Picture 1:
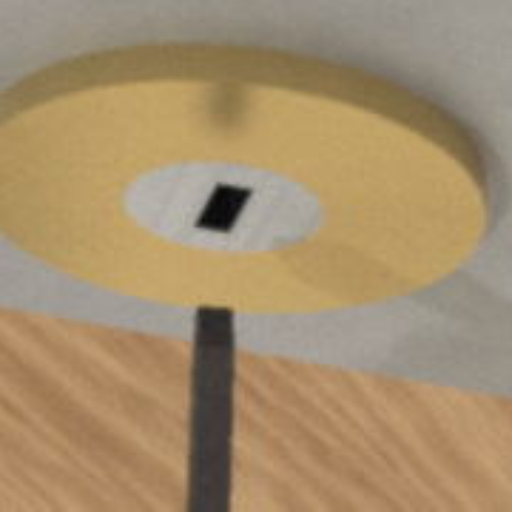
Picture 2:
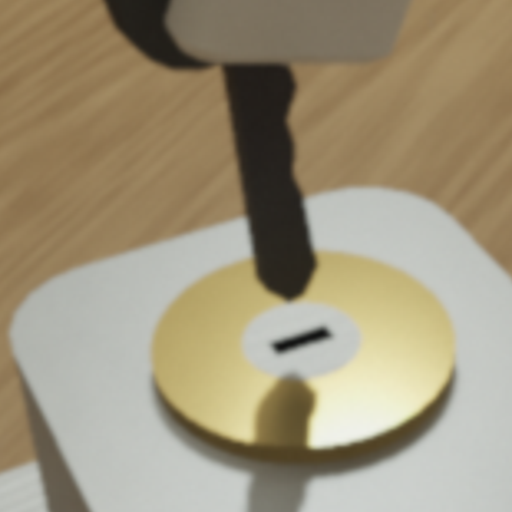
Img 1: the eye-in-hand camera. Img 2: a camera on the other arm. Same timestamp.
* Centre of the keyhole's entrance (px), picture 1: (223, 208)
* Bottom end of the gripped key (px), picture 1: (213, 311)
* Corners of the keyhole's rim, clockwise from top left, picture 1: (217, 181), (254, 188), (229, 232), (193, 226)
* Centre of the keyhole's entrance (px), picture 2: (301, 340)
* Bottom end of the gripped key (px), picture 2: (291, 294)
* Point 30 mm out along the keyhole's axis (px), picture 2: (289, 89)
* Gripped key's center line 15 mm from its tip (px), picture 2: (275, 179)
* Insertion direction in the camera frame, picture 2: [0.08, 0.76, 0.65]
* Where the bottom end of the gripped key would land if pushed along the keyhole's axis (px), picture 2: (294, 342)
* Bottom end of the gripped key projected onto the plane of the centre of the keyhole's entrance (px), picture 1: (219, 213)
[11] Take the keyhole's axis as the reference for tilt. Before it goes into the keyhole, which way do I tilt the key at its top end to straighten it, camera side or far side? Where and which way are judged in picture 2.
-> Far side
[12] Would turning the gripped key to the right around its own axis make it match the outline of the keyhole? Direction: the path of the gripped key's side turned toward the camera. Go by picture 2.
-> No
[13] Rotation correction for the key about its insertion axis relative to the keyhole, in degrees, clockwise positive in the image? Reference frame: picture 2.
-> +8
